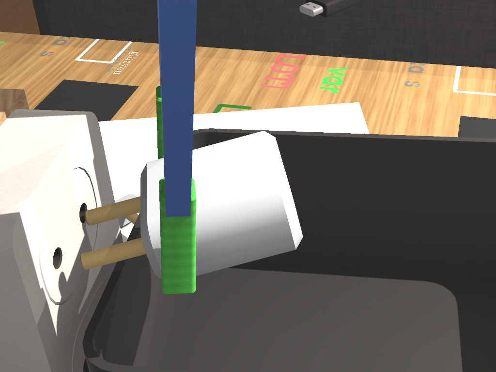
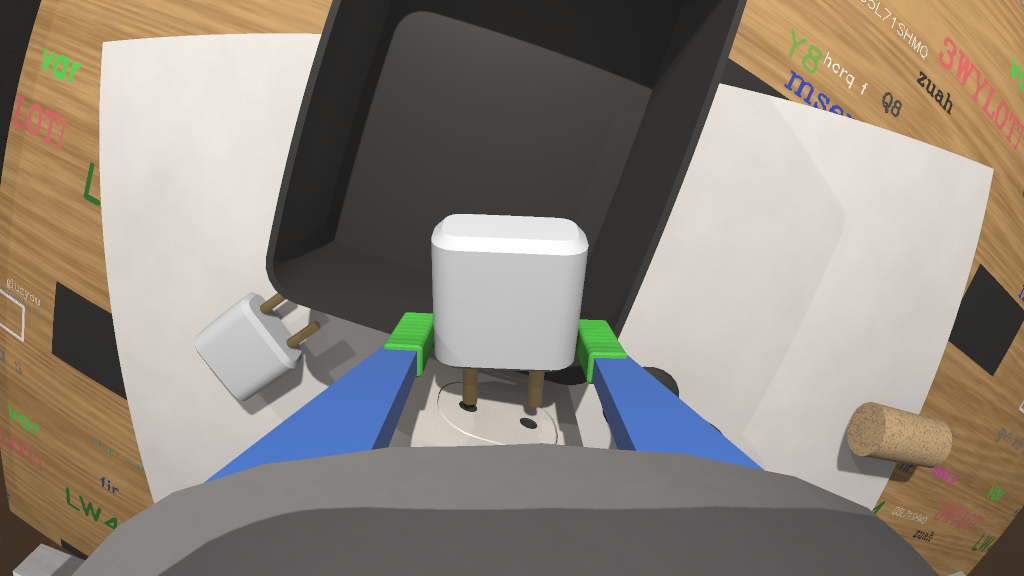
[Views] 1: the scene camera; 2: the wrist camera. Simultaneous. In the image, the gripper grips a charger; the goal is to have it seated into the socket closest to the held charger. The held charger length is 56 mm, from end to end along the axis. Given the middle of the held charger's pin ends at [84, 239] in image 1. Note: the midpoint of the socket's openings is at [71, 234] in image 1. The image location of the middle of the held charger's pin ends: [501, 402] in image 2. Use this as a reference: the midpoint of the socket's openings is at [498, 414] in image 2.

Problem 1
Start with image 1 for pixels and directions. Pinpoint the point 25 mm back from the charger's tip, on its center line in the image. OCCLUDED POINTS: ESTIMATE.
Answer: [174, 215]
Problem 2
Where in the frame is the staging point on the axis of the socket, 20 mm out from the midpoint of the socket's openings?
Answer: [142, 239]
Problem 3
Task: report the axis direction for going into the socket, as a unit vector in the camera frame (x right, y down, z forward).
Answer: [-0.98, -0.05, 0.18]
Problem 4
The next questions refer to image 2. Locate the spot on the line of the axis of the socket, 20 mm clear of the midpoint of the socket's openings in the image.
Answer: [521, 358]
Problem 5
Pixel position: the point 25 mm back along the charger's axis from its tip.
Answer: [505, 333]
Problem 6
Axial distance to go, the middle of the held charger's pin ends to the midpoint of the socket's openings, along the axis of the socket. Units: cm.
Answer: 0.35 cm
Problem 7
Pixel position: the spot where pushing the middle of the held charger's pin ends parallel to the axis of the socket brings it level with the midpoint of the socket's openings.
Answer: [498, 412]
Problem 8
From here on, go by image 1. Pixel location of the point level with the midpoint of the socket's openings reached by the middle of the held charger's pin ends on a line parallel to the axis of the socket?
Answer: [72, 238]
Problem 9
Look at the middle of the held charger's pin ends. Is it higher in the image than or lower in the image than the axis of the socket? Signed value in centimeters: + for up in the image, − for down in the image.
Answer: -0.10
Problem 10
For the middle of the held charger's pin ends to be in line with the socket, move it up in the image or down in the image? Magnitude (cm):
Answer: 0.10 cm up
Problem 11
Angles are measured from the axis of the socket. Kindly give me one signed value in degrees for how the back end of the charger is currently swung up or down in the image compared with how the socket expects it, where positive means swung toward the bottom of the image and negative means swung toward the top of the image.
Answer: -19°
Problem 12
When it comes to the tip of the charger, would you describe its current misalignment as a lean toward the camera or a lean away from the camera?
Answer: Toward
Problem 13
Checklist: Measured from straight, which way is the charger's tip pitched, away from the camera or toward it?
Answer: The tip is pitched 6° toward the camera.
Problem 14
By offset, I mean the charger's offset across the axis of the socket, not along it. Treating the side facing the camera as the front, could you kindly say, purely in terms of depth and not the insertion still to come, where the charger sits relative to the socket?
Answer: Behind it
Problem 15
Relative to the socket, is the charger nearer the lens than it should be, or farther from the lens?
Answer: Farther
